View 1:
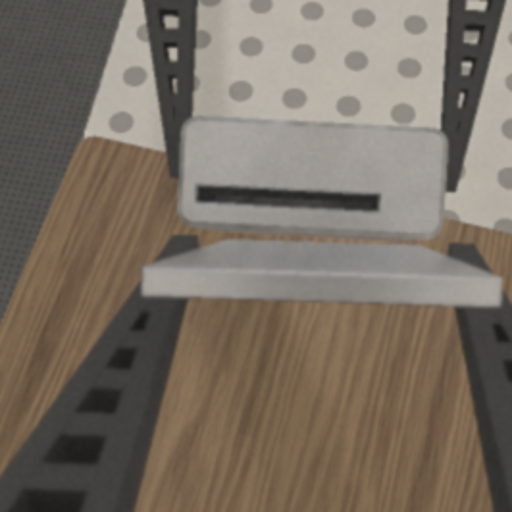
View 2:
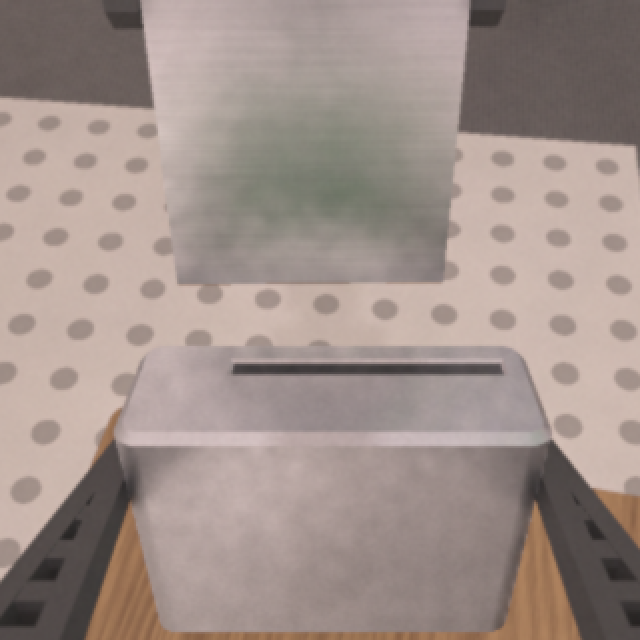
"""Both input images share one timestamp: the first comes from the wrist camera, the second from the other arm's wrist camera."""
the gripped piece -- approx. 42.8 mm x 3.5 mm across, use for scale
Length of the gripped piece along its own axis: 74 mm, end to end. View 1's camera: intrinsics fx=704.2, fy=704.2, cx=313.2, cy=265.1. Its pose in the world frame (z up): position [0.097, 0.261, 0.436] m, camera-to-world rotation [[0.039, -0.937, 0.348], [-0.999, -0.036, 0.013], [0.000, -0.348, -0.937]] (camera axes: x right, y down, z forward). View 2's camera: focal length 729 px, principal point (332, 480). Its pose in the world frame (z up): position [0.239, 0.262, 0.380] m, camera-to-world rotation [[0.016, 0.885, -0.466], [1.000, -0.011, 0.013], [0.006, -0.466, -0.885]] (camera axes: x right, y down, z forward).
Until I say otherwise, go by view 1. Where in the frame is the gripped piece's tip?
(323, 250)

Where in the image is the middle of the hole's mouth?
(287, 198)

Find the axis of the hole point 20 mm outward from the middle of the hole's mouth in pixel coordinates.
(282, 190)

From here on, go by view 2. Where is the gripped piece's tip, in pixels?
(310, 280)

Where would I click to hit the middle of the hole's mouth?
(367, 367)

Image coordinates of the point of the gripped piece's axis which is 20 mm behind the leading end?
(308, 148)

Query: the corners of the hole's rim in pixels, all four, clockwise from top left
(233, 360), (501, 360), (505, 373), (231, 373)

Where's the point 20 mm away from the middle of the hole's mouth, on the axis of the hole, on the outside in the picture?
(372, 245)

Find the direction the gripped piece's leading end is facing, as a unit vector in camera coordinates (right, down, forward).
[0.00, 0.80, 0.60]

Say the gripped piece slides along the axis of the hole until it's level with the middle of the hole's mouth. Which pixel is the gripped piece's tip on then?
(311, 330)

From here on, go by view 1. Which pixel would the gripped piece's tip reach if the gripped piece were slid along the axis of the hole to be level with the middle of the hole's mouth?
(323, 250)

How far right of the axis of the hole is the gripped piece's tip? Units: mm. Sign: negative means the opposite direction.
8.5

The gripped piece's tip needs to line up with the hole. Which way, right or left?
left

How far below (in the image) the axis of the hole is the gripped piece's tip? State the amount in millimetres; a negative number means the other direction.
12.3

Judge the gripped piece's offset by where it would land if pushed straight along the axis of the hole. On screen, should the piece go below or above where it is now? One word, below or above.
above

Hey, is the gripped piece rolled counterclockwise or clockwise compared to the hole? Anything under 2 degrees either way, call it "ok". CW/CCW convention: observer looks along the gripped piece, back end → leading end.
ok

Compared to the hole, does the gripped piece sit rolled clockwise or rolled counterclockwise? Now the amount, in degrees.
1.3 degrees counterclockwise

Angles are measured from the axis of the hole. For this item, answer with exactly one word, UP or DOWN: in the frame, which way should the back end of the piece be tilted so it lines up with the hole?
UP

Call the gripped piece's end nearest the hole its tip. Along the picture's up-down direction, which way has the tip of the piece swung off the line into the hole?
Upward

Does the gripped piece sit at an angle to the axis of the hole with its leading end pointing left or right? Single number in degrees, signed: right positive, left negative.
0.2

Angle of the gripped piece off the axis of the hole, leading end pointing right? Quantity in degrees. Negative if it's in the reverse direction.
0.2

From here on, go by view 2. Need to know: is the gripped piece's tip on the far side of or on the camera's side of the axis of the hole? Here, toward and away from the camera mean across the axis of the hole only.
far side
